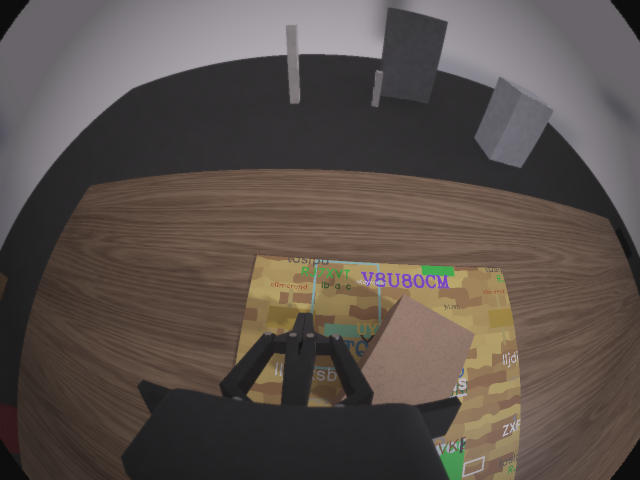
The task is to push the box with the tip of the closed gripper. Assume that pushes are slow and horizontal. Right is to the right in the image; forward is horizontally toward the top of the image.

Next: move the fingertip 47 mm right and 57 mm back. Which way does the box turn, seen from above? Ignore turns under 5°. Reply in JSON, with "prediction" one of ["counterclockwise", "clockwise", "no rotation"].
{"prediction": "counterclockwise"}

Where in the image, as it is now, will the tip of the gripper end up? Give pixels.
[371, 391]
